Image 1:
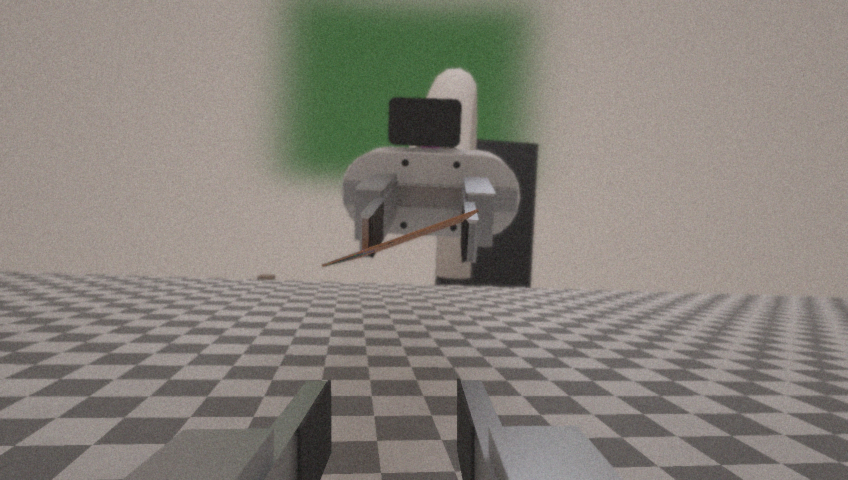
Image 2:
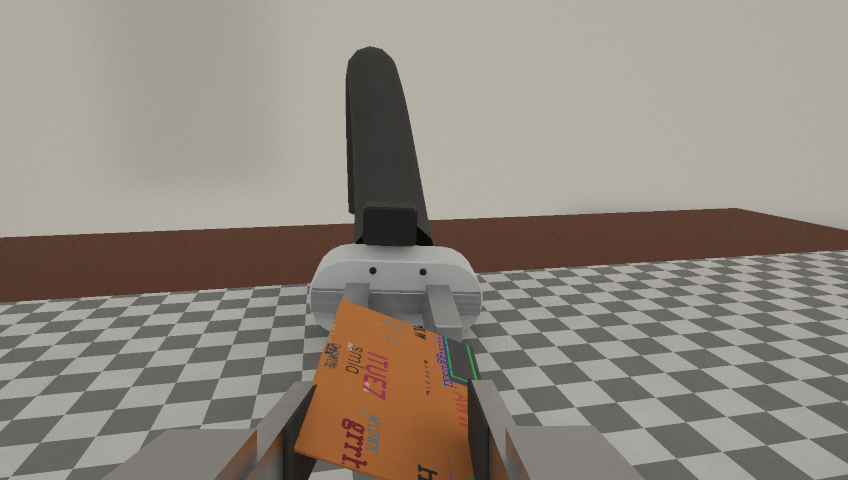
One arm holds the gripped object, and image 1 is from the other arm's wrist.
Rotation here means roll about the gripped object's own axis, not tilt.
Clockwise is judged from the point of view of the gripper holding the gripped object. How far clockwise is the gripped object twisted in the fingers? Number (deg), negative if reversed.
22
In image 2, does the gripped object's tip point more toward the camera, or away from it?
Away
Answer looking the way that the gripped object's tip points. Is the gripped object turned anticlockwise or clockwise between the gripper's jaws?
Clockwise
